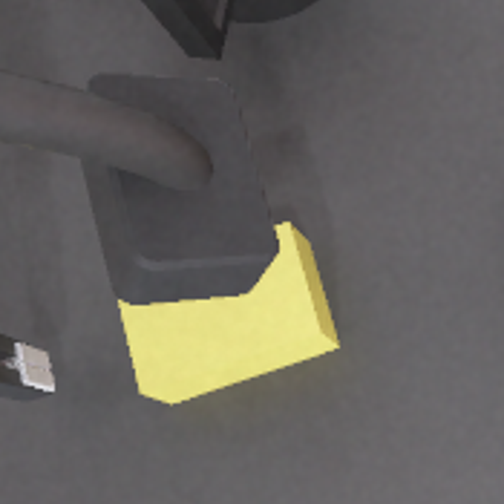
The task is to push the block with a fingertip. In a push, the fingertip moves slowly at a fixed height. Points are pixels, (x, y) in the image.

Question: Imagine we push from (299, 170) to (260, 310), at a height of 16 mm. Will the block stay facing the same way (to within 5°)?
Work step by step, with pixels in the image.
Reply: In the image, it goes mostly down.
The center of mass is at (229, 313). Projected to the push's height, it's at (224, 310).
The push's line passes right of the center of mass.
Pushing down, right of the center of mass, turns it clockwise.
Answer: No
